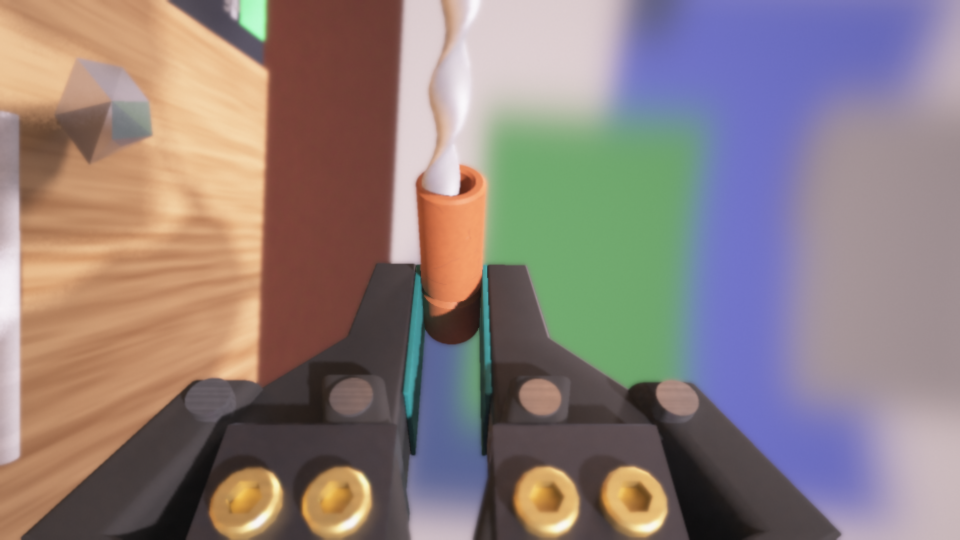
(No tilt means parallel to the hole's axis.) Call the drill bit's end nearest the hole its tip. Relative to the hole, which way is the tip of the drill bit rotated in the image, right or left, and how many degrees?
Left, 6 degrees
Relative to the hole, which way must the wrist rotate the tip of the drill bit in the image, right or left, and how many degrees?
Right, 6 degrees
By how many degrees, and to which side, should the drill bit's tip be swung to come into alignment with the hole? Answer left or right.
6 degrees, right
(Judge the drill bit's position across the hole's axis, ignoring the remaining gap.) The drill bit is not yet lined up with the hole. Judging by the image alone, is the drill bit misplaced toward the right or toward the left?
Toward the left
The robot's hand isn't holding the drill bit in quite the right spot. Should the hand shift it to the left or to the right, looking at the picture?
It should shift it to the right.
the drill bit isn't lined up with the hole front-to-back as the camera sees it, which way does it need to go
back, away from the camera
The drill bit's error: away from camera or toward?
Toward the camera.
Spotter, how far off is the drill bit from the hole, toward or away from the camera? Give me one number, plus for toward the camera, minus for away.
+4.2 mm
